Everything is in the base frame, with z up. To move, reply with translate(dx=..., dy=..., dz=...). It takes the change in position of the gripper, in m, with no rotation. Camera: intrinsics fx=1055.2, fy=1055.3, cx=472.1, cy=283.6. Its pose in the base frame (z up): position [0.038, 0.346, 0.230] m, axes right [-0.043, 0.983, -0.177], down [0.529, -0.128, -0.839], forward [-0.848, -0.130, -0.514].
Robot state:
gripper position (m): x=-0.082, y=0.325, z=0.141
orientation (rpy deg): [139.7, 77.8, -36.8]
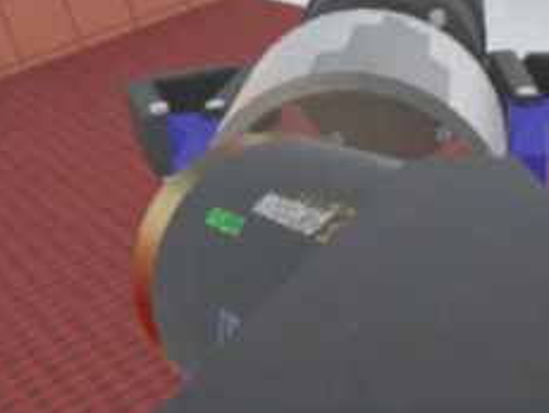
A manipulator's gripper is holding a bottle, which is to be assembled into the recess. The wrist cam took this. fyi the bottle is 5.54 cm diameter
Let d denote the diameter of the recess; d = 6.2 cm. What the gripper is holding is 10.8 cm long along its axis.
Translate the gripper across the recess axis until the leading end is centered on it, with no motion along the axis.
translate(dx=-0.001, dy=0.017, dz=-0.001)

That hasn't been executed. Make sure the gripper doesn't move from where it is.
translate(dx=0.000, dy=0.000, dz=0.000)
